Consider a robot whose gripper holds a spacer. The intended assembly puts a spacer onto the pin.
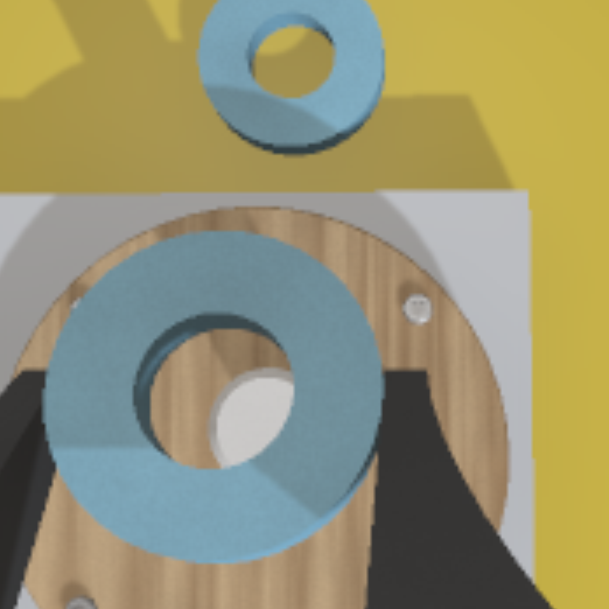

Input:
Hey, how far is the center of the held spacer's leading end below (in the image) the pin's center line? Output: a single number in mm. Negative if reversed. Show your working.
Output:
Leading end at (225, 401), pin at (266, 427)
Gap along the axis ≈ 22.3 mm
Pushed straight on, it lands at (254, 410)
Its miss has a component of 17.1 px up in the image
Scale that way ≈ 5.85 px/mm
Offset = 17.1 / 5.85 = 2.9 mm
=> -2.9

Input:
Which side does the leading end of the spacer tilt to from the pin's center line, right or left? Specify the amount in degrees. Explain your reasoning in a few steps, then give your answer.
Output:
Leading end at (225, 401)
10 mm back along its center line: (209, 386)
If it were straight, that would be at (209, 396)
The difference has a component of 0.2 px left
At about 7.24 px/mm, that's 0.2 / 7.24 = 0.0 mm
Its rear end leans asin(0.0 / 10) = 0° that way
=> 0°
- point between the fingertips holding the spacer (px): (229, 380)
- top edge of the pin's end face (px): (267, 377)
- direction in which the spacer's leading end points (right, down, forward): [0.00, 0.21, 0.98]
